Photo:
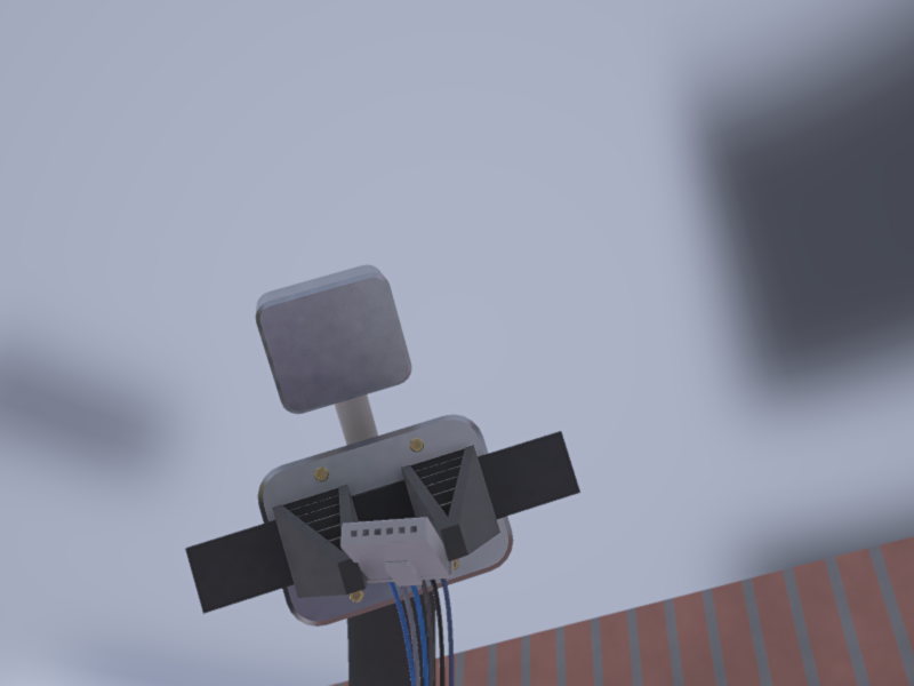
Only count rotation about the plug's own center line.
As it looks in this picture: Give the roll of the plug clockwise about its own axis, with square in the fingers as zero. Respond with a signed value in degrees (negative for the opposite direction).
18

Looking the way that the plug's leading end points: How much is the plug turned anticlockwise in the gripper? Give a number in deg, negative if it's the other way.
18

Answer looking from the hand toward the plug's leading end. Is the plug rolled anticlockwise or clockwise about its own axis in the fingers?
Anticlockwise
